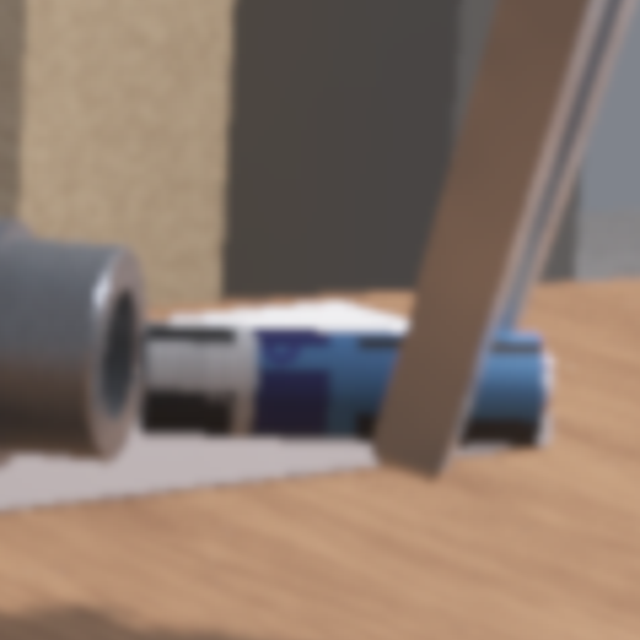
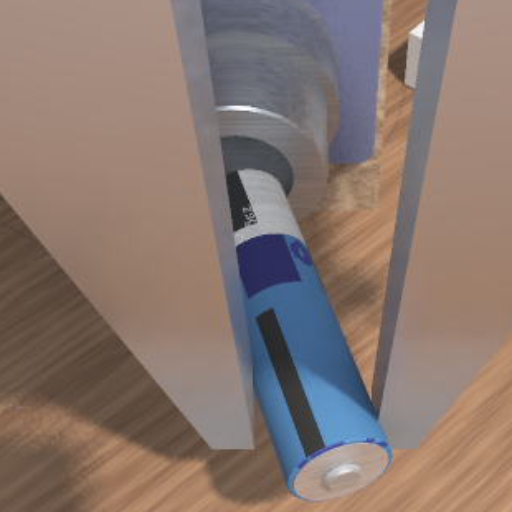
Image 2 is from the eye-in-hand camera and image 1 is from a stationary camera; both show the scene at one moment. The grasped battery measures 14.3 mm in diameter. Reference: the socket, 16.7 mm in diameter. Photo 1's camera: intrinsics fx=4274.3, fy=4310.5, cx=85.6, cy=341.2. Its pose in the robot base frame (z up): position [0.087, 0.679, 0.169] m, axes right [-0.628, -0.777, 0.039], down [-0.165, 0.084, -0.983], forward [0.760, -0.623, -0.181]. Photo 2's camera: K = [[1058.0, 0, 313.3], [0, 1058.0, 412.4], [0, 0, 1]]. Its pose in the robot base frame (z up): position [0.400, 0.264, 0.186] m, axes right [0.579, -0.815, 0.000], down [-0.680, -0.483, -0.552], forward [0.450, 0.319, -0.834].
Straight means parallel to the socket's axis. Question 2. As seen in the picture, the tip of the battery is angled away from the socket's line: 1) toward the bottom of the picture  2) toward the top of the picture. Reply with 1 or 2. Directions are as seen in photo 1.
1

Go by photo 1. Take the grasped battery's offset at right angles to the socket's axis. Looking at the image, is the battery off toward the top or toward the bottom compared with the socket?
It's off toward the bottom of the image.

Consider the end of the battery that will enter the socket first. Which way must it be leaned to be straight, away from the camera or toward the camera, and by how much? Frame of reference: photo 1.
Away from the camera, 17°

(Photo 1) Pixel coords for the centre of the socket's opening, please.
[120, 354]

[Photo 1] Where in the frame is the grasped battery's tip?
[141, 378]

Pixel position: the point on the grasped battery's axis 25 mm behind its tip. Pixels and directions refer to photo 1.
[340, 385]

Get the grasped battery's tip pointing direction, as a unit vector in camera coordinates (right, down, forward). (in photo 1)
[-1.00, -0.04, -0.04]

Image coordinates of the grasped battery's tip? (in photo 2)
[238, 203]

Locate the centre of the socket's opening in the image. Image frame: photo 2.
[239, 177]

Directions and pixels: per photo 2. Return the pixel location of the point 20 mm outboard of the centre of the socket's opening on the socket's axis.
[233, 277]

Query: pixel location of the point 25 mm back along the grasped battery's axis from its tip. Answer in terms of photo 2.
[285, 326]

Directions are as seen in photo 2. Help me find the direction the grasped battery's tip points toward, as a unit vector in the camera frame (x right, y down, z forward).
[-0.30, -0.80, 0.52]

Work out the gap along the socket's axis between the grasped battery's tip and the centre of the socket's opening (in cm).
0.3

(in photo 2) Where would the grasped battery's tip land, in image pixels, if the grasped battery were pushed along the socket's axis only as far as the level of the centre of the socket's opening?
[239, 190]

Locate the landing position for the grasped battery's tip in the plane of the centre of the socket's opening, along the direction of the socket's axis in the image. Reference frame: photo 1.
[119, 375]
